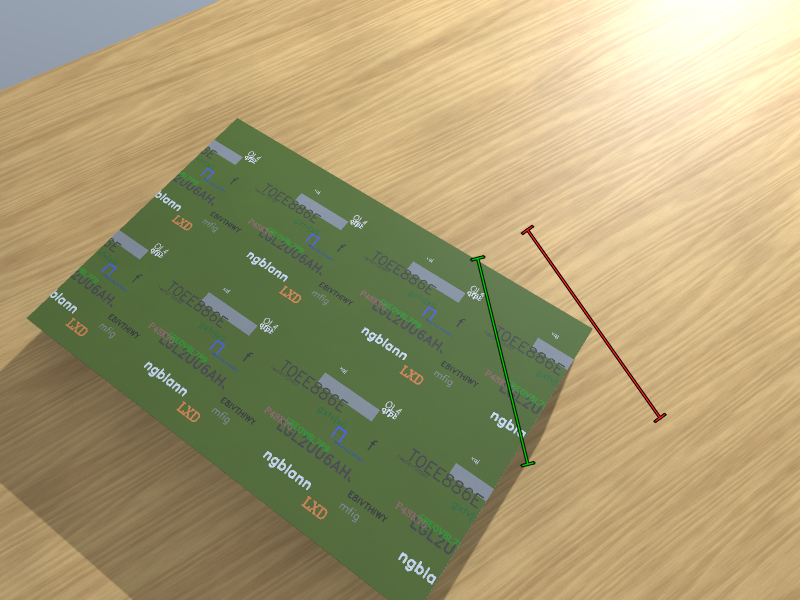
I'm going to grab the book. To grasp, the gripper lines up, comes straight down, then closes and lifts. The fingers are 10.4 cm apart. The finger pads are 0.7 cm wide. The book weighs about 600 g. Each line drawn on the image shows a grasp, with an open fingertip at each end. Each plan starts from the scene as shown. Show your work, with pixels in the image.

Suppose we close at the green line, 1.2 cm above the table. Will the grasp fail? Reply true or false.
Open fingertips: (477, 258) and (527, 464)
Way in: clear.
The fingers overlap it by 1.1 cm from their tips.
They meet a corner or a slope.
That's too steep for friction to hold.
Answer: true

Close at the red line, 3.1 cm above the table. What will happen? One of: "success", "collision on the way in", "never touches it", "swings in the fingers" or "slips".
Open fingertips: (527, 229) and (660, 417)
Way in: clear.
Between the pads: nothing. They close 0.7 cm short of it.
Answer: never touches it
